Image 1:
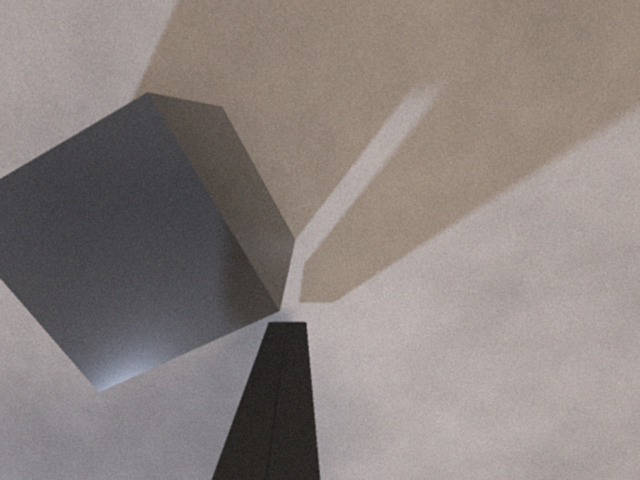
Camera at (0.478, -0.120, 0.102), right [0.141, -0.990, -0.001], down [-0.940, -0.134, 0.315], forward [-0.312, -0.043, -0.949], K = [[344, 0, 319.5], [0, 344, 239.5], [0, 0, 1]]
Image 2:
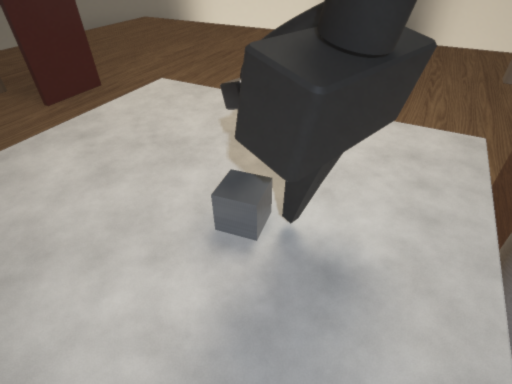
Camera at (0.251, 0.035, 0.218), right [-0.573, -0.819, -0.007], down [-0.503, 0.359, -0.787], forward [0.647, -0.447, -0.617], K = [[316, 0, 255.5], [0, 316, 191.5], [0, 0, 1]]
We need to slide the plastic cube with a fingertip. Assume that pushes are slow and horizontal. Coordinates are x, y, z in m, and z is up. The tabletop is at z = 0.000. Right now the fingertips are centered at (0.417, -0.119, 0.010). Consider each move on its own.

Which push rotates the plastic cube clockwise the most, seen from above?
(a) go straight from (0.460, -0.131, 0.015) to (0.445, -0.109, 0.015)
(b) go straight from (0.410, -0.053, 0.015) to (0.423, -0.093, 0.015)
(a)

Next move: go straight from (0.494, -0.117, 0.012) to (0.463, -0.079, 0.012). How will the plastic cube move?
It slides, and turns counterclockwise by about 30° (seen from above).

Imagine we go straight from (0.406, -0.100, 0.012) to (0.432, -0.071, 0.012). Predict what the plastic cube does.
It slides, and turns clockwise by about 35° (seen from above).

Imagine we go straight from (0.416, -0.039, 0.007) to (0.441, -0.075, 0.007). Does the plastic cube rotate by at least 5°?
No.

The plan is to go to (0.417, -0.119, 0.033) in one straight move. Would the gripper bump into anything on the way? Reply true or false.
false

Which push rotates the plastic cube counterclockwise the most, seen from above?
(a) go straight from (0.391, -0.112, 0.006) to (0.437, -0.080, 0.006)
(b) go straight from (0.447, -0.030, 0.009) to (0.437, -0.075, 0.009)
(b)

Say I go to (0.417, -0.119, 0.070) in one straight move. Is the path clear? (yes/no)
yes
